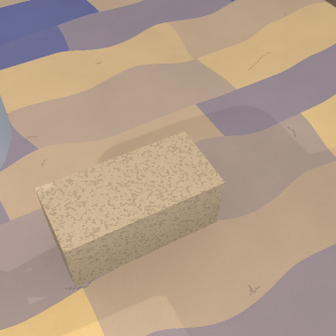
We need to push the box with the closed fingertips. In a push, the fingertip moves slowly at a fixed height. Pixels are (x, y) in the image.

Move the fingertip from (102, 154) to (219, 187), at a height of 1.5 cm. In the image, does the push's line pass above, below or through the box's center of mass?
Above it

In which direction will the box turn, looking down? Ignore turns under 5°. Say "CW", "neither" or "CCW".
CW
